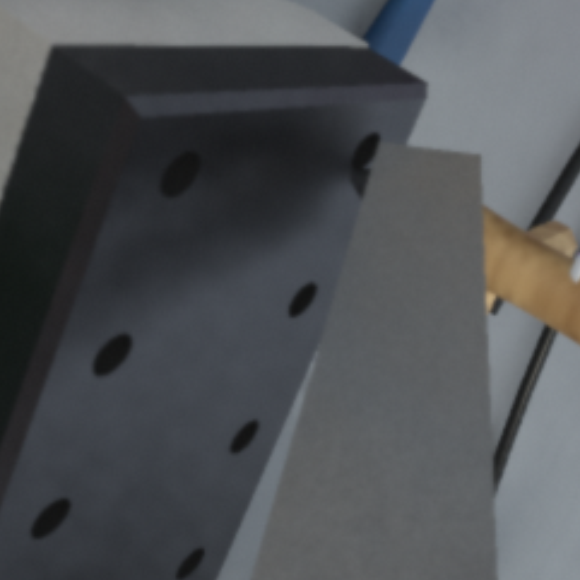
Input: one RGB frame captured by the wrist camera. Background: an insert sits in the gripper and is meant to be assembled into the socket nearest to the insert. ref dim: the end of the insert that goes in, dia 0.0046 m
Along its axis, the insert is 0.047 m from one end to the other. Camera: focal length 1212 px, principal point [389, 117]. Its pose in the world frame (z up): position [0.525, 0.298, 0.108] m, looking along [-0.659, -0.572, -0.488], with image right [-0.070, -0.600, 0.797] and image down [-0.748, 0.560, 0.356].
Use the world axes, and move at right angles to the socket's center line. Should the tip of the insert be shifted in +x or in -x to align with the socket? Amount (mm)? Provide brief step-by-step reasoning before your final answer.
Move down in the image ≈ -3.1 mm, along [-0.56, 0.82, -0.12]
Move away from the camera ≈ -0.1 mm, along [-0.82, -0.57, -0.05]
x: -3.1 × -0.56 + -0.1 × -0.82 = 1.8 mm
So: +x, 1.8 mm
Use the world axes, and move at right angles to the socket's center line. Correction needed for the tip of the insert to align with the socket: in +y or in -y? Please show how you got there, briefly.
Move down in the image ≈ -3.1 mm, along [-0.56, 0.82, -0.12]
Move away from the camera ≈ -0.1 mm, along [-0.82, -0.57, -0.05]
y: -3.1 × 0.82 + -0.1 × -0.57 = -2.5 mm
So: -y
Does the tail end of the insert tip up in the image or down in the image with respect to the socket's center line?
up
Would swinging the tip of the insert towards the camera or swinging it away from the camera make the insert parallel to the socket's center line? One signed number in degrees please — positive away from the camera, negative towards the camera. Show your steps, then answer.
Tip at [355, 175]
20 mm back along its center line: [494, 254]
If it were straight, that would be at [486, 262]
The difference has a component of 3.2 px away from the camera
At about 2.96 px/mm, that's 3.2 / 2.96 = 1.1 mm
Its tail end leans asin(1.1 / 20) = 3° that way, so its tip points towards the camera
So: 3
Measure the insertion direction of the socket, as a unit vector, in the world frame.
[0.11, -0.07, -0.99]
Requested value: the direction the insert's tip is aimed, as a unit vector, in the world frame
[0.11, 0.01, -0.99]
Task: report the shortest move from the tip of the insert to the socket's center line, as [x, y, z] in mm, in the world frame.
[1.9, -2.5, 0.4]
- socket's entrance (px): [366, 151]
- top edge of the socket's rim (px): [378, 133]
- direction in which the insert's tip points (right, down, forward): [-0.81, -0.43, 0.40]
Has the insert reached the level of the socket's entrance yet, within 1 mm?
yes
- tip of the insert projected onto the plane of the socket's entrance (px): [352, 173]
